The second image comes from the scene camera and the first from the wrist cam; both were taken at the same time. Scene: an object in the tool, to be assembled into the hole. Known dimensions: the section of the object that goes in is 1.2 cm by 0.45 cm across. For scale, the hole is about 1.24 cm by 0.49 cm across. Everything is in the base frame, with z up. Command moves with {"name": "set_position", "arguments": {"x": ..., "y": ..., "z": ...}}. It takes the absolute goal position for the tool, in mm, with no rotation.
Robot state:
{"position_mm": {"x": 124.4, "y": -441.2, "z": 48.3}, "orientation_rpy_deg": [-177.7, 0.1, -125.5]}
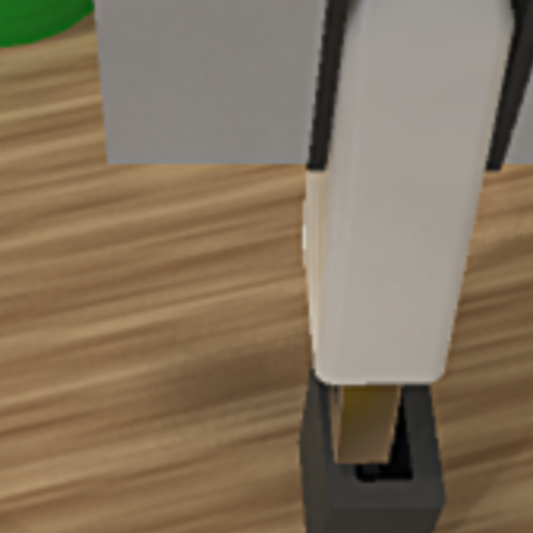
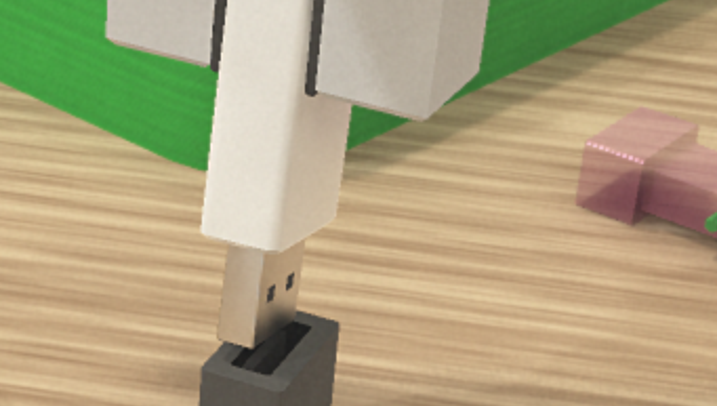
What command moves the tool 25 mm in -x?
{"name": "set_position", "arguments": {"x": 99.4, "y": -441.2, "z": 48.3}}

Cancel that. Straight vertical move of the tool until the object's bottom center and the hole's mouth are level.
{"name": "set_position", "arguments": {"x": 124.4, "y": -441.2, "z": 47.0}}
